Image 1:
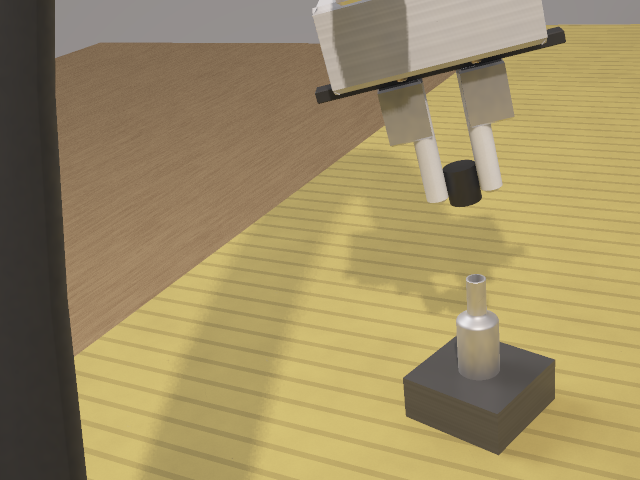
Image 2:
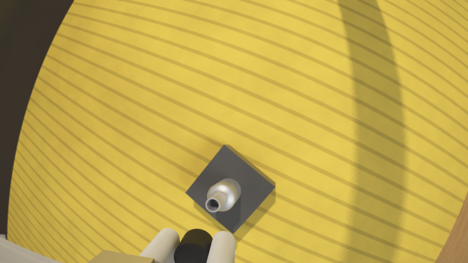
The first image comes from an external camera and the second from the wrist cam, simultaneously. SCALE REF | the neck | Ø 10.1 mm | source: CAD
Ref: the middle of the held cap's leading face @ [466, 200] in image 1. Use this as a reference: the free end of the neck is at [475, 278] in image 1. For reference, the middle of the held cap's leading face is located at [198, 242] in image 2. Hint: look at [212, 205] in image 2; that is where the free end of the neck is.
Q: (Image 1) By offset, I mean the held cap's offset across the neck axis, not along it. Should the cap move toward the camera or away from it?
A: toward

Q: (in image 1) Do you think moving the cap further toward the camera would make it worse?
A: No

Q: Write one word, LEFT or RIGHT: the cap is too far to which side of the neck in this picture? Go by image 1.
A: LEFT

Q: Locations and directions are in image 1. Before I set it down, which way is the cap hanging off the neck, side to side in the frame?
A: Left

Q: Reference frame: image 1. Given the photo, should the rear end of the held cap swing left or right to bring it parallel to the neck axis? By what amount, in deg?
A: Right, 9°

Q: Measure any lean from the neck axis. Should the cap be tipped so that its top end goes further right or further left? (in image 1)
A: right
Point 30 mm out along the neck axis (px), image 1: [473, 224]
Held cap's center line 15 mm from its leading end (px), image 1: [460, 173]
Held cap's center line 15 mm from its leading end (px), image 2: [193, 255]
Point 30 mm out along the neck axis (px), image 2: [198, 217]
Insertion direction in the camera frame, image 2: [0.17, 0.07, 0.98]
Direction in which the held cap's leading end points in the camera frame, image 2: [0.02, 0.04, 1.00]
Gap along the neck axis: 38.6 mm
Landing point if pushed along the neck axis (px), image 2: [216, 221]
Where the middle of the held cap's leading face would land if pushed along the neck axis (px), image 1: [468, 268]
